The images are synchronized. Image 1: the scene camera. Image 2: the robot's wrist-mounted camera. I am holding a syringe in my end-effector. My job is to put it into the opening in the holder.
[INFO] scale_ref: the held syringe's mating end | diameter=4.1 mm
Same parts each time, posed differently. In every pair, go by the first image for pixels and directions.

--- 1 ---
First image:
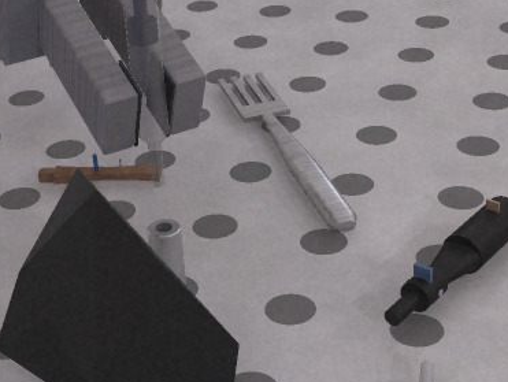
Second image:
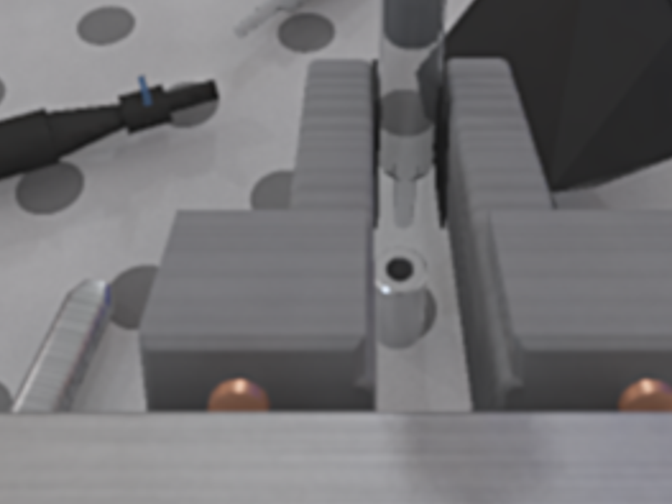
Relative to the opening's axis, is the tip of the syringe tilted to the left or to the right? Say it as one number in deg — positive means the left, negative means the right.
0
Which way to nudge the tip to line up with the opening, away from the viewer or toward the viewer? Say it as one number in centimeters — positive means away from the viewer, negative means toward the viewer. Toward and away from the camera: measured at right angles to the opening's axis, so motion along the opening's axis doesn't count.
+0.03
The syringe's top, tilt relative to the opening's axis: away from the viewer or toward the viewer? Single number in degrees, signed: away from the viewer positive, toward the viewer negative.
0

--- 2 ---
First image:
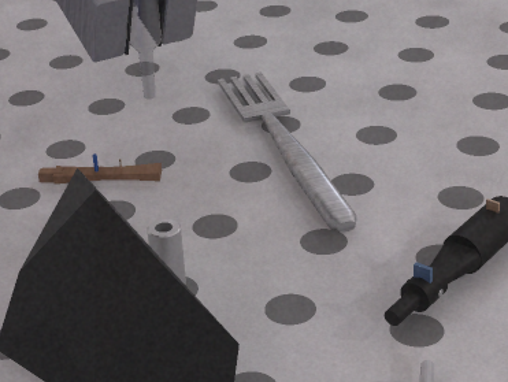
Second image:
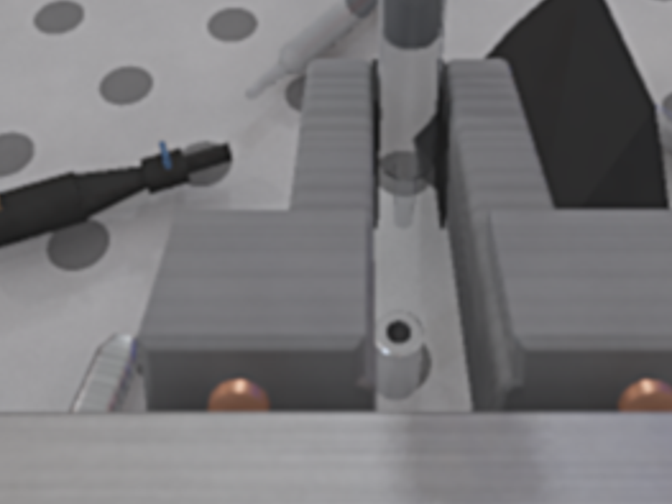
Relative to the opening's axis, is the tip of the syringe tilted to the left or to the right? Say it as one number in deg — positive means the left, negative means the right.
+1
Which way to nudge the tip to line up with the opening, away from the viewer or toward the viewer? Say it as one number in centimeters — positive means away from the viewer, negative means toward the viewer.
-0.22
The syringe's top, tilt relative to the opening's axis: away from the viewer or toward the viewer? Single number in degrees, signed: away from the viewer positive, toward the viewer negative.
0

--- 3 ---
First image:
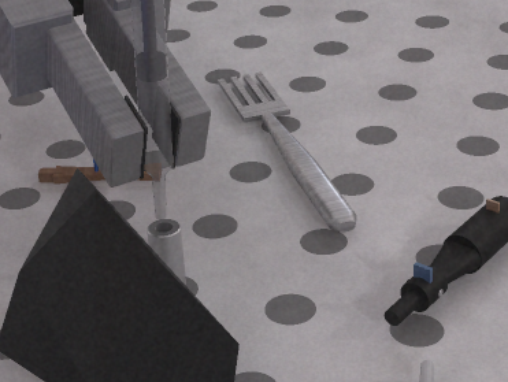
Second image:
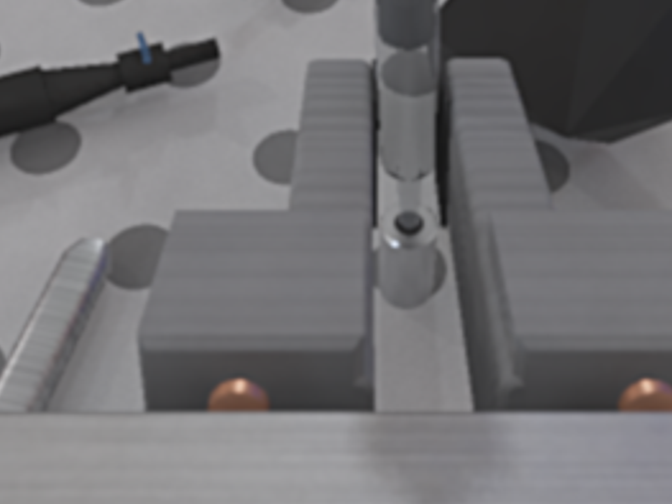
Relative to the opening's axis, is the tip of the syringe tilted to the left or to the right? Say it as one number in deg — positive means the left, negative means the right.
+2
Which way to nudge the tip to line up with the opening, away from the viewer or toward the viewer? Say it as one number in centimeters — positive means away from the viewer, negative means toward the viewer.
-0.14
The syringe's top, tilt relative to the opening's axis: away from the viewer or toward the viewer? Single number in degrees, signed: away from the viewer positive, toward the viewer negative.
+1

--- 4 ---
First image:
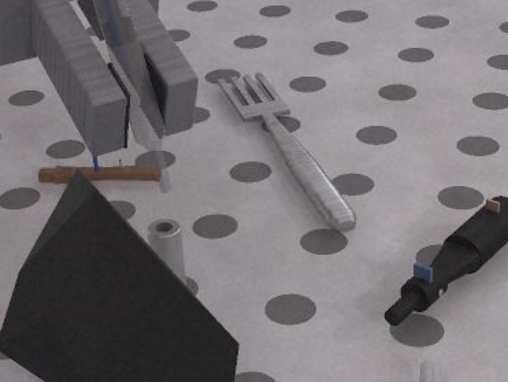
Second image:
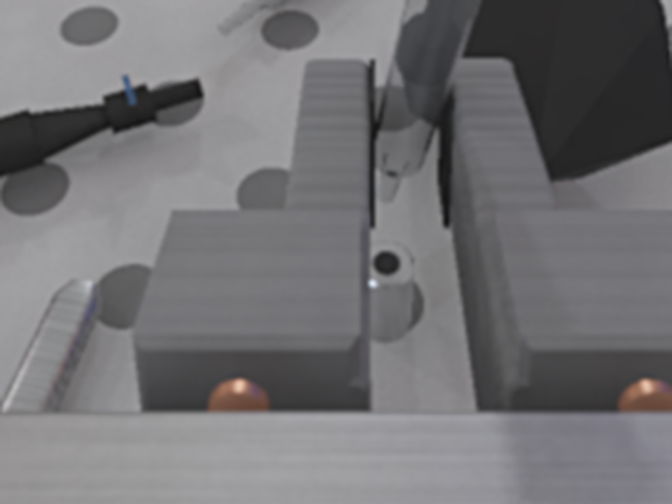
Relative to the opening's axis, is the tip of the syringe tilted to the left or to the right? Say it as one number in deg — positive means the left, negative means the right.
-10
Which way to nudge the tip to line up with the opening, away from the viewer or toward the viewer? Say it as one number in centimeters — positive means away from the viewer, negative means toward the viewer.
+0.40
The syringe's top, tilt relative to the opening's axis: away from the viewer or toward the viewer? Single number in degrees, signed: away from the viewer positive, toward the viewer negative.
+10

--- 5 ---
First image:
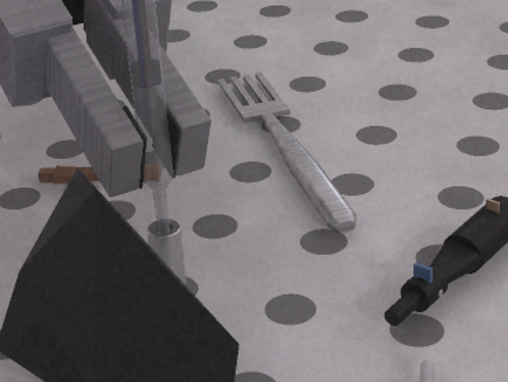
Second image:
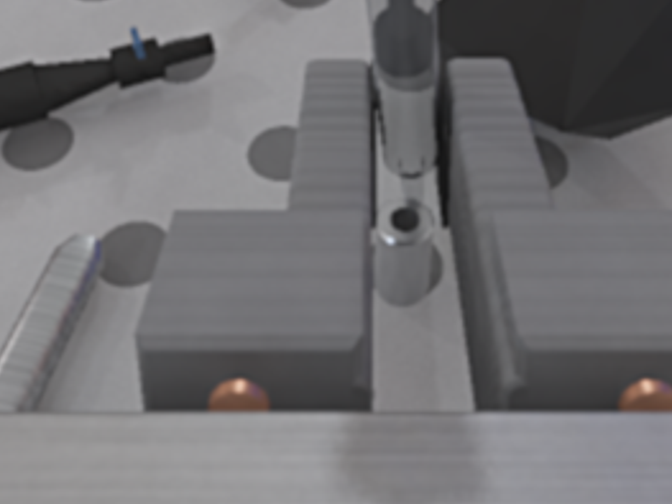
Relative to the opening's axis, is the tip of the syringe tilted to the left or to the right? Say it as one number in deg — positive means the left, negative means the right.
0
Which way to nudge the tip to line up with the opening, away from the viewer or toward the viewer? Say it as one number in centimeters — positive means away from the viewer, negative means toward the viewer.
+0.40
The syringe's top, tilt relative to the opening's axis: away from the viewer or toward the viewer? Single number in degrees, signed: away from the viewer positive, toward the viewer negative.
+11

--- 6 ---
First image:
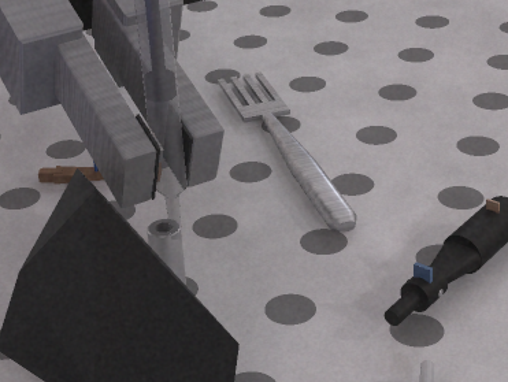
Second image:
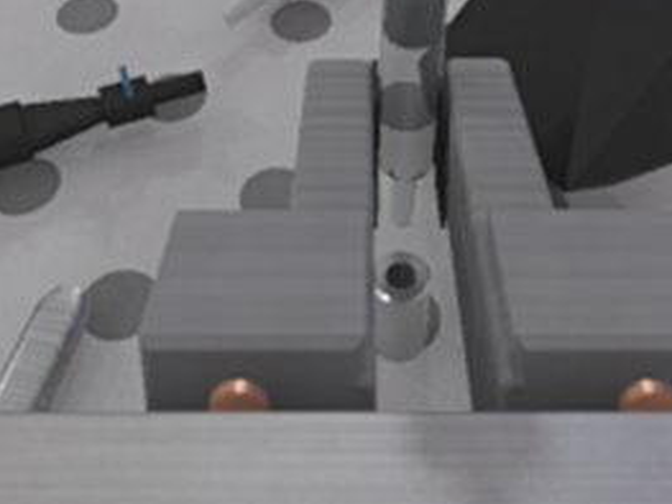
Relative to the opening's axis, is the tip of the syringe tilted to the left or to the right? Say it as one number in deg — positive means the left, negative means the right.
0
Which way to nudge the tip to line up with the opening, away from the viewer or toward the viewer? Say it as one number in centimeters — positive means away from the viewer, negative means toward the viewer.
+0.90
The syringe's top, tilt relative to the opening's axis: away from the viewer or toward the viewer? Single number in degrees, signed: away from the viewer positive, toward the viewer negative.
0
